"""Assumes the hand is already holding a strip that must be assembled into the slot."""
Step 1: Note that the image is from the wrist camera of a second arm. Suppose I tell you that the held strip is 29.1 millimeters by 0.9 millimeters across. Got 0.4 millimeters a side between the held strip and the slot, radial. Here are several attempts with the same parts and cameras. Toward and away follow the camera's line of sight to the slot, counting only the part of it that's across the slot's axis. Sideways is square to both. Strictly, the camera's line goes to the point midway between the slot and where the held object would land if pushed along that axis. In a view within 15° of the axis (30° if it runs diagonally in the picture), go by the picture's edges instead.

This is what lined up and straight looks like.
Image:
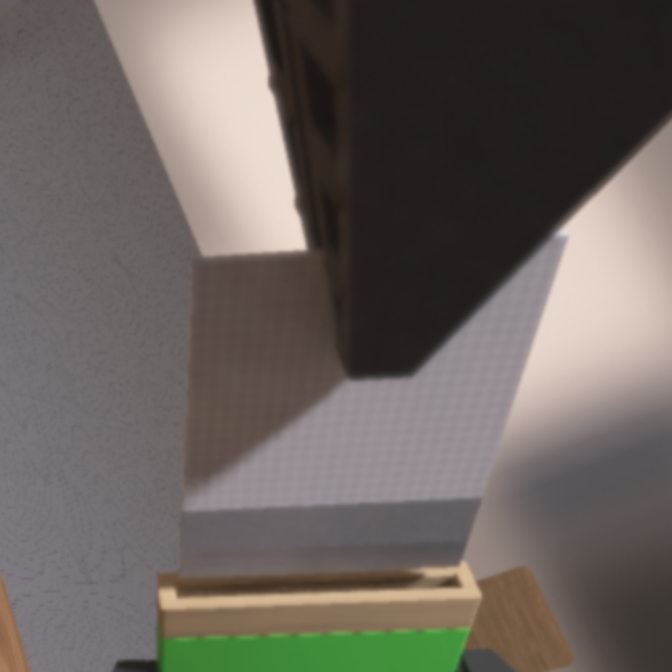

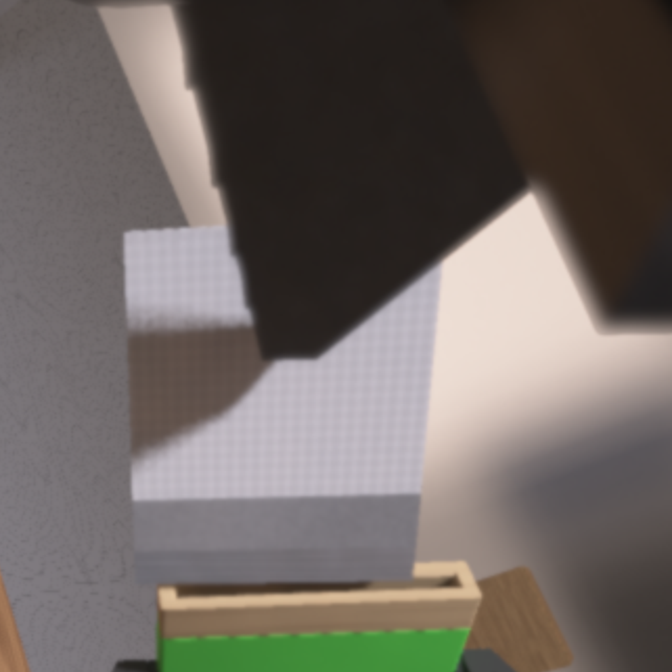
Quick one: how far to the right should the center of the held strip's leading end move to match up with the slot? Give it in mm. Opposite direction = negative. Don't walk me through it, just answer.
+4.5

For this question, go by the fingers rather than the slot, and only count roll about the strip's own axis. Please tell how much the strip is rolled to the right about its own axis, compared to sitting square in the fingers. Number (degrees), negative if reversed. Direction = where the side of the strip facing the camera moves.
+1

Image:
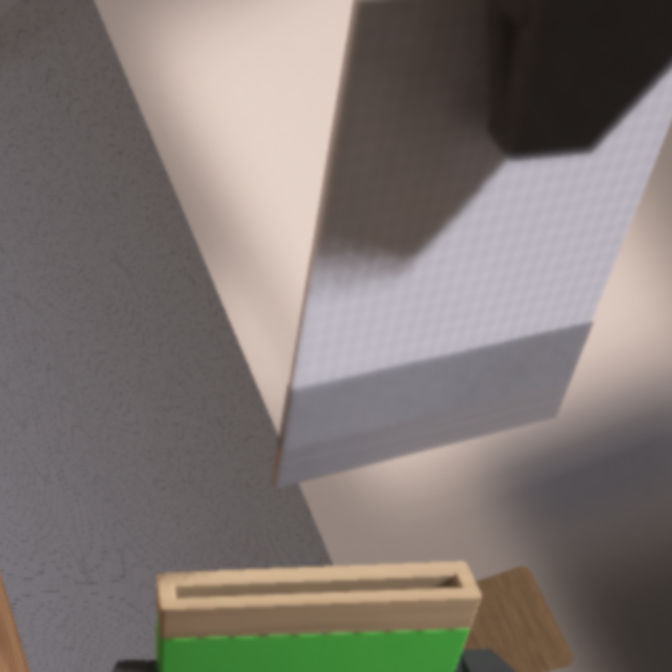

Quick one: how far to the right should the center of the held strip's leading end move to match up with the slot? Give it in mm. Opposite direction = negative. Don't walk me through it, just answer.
-6.6

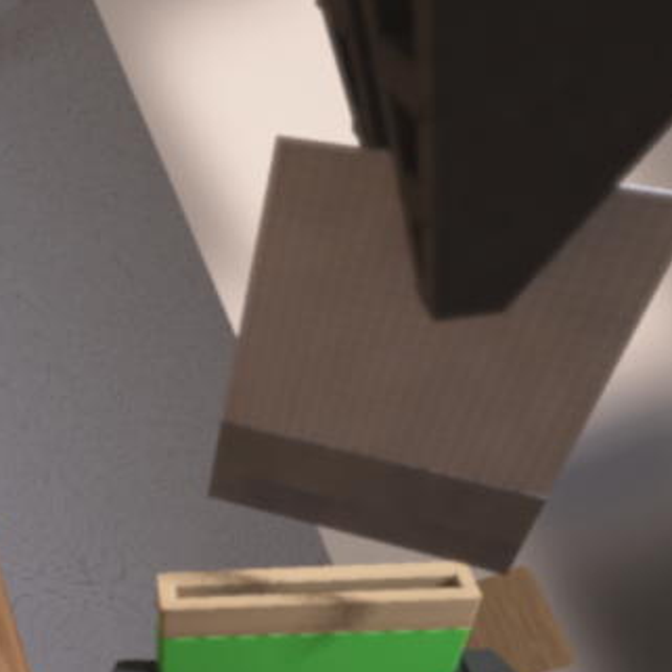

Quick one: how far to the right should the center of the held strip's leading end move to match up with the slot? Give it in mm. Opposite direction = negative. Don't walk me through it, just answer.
-2.4

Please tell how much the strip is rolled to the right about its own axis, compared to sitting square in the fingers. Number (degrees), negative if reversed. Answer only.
-21

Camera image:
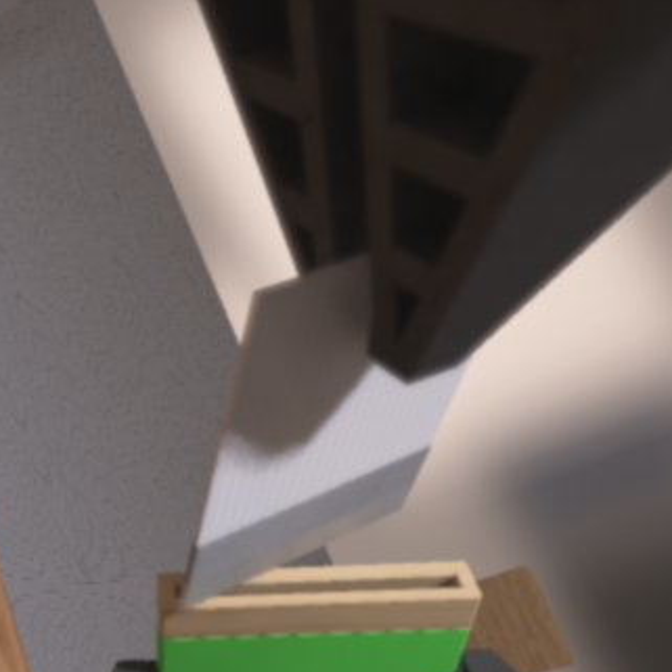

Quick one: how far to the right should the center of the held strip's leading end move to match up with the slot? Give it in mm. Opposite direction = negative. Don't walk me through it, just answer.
+2.5

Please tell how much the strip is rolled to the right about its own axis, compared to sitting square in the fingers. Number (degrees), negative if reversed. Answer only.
+4
